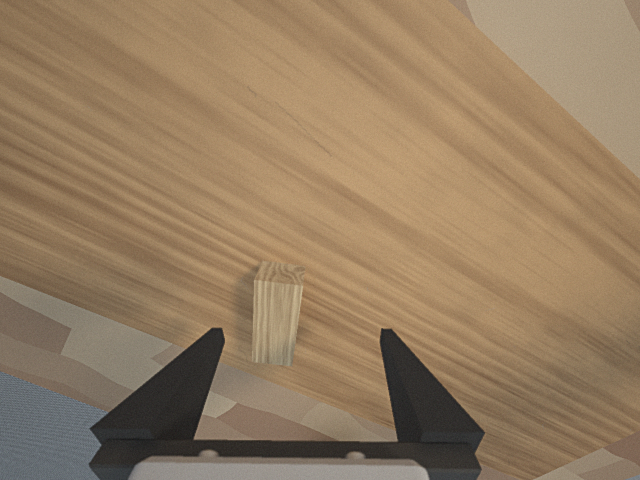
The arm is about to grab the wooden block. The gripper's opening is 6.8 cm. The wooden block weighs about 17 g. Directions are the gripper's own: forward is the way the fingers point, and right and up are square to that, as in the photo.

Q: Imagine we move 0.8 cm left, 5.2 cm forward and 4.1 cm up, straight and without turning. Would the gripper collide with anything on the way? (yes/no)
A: yes

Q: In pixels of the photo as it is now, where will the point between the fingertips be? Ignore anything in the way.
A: (291, 205)

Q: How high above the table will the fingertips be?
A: -1.0 cm
